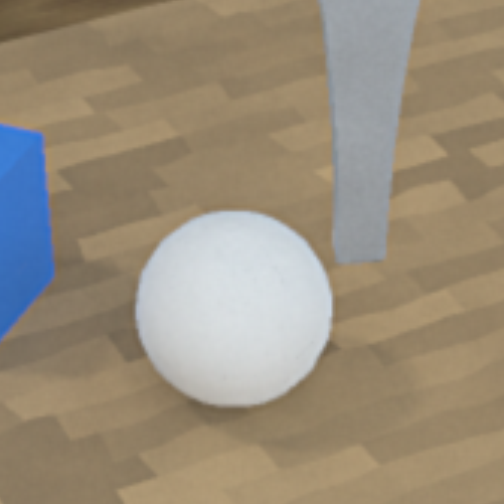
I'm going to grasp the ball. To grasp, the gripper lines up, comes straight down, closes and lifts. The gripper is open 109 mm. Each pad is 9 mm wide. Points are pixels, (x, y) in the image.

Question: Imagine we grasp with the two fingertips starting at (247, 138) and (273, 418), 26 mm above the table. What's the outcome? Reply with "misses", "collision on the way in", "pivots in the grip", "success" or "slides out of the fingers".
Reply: success
